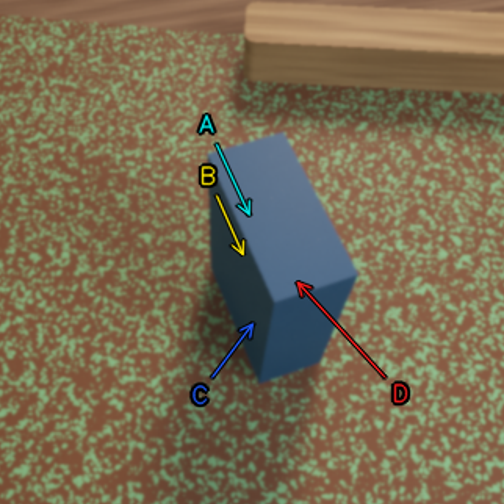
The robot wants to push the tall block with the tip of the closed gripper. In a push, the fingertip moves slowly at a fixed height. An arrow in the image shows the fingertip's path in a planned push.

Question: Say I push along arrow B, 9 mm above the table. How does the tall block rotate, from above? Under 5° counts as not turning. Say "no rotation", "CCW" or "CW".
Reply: no rotation
